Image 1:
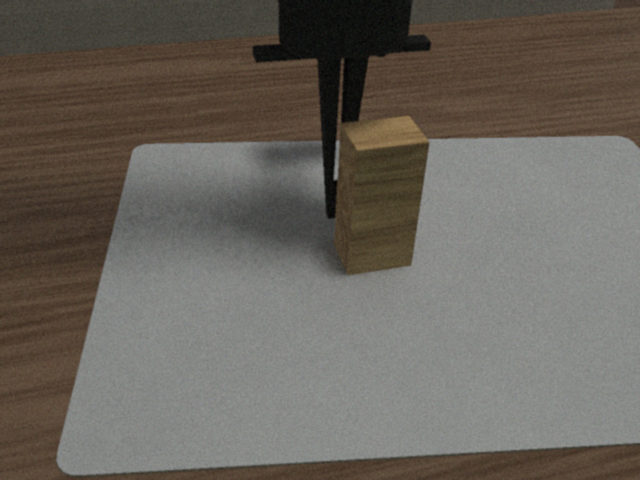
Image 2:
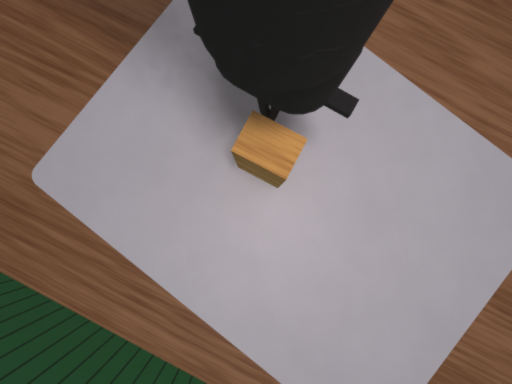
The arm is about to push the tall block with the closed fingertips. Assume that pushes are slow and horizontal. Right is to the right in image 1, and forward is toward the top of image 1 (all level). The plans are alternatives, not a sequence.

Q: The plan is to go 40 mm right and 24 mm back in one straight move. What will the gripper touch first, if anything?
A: The tall block

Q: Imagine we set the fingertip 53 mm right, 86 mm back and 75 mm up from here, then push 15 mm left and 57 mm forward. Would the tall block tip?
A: Yes

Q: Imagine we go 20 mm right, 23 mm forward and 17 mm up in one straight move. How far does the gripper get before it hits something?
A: All the way
